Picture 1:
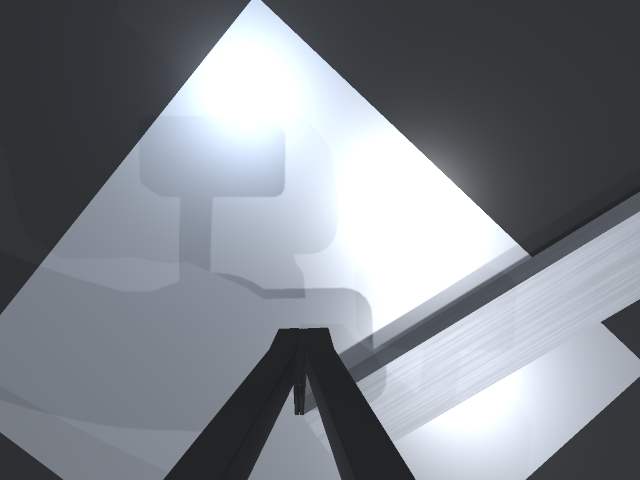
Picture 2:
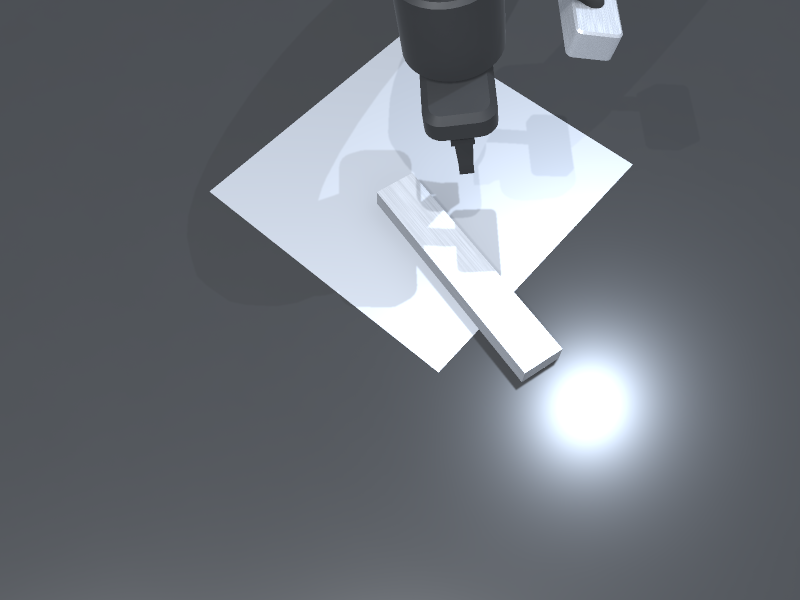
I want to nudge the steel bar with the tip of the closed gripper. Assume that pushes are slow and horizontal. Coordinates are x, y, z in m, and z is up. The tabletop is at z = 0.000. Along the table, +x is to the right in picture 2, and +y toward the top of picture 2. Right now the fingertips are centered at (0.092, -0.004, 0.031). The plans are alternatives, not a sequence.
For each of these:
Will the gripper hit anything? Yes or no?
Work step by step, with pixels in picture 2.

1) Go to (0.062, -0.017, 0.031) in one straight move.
Path of the gripper's tip: (466, 163) to (430, 175)
Height above the table: 0.031 m to 0.031 m
Nothing is in the way.
Answer: No

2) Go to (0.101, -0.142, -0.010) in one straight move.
Path of the gripper's tip: (466, 163) to (480, 331)
Height above the table: 0.031 m to -0.010 m
After 0.053 m, a finger hits the steel bar at (464, 234).
Answer: Yes

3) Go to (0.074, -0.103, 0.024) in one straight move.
Path of the gripper's tip: (466, 163) to (448, 267)
Height above the table: 0.031 m to 0.024 m
Nothing is in the way.
Answer: No
